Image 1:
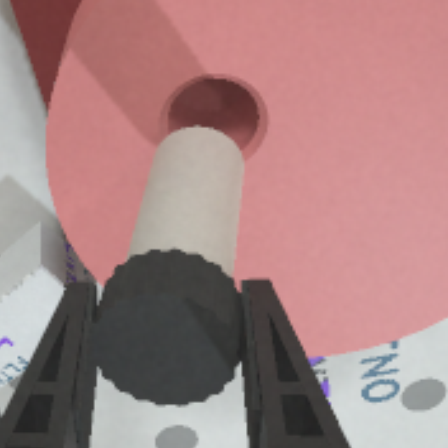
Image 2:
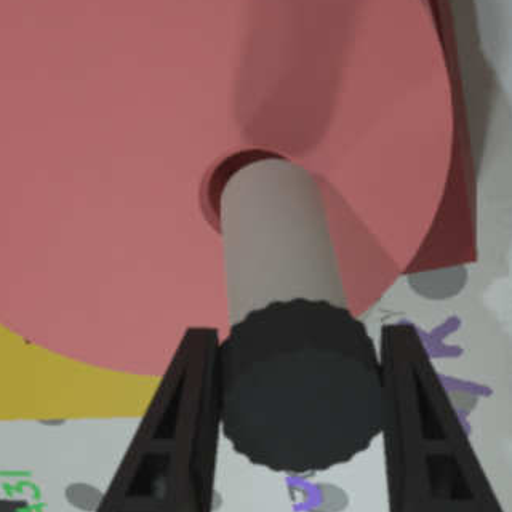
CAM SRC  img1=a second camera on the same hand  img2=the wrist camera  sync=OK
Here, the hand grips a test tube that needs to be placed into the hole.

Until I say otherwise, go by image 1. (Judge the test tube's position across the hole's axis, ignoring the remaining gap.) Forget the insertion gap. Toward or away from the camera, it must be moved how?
Toward the camera
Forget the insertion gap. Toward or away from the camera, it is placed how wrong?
Too far away from the camera
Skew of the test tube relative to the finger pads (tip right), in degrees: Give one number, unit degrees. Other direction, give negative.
6
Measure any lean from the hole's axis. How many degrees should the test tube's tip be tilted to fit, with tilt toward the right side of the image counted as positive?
-6°
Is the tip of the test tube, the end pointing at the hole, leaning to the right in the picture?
Yes
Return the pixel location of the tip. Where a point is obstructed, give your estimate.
x=198, y=164
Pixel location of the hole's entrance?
x=213, y=124
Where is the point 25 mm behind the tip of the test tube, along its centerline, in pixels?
x=183, y=242
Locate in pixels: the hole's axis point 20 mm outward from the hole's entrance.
x=216, y=179
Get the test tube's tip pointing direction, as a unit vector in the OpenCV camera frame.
[0.21, -0.60, 0.77]
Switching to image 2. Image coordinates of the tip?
x=270, y=201
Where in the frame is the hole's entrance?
x=256, y=197
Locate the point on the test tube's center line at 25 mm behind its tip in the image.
x=284, y=289
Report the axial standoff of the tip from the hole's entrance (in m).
0.008 m
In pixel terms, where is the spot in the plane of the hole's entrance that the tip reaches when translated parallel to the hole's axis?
x=271, y=177
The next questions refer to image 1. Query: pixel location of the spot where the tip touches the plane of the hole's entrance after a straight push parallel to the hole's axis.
x=197, y=143
